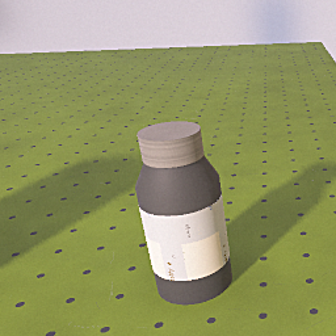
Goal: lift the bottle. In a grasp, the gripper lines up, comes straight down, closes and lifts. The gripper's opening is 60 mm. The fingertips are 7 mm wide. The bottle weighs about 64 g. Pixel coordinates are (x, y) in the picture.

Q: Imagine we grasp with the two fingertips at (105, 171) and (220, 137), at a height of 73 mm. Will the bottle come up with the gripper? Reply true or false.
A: true
